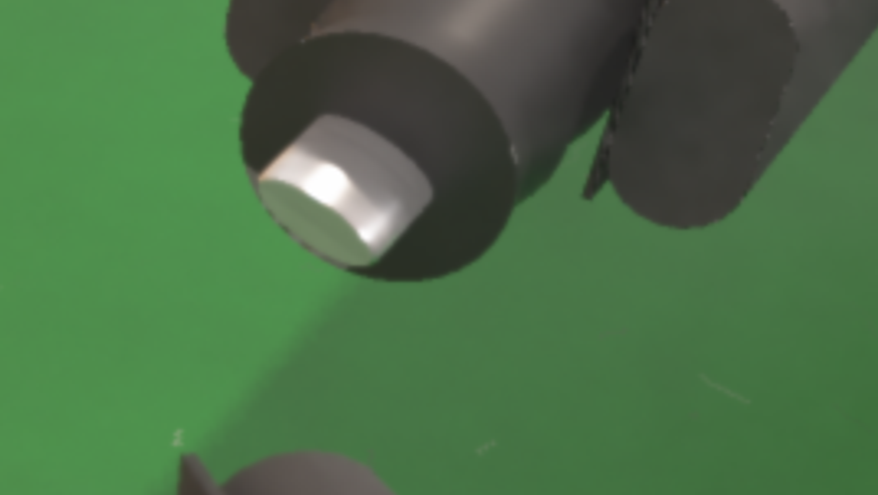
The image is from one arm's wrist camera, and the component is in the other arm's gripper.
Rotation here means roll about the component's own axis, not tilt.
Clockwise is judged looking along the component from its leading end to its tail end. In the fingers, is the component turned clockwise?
yes

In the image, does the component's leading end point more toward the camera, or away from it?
toward
